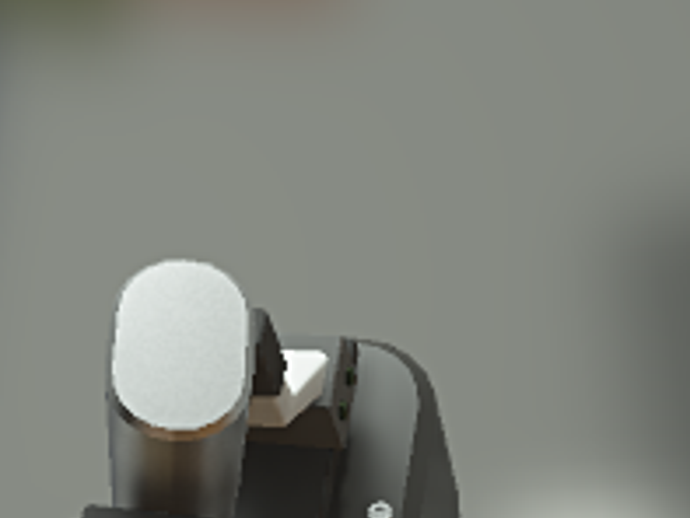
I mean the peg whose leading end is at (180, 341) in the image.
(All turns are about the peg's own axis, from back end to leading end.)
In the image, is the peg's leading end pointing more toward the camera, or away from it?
Toward
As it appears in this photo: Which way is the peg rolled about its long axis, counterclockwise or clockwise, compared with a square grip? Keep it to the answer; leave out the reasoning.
Counterclockwise
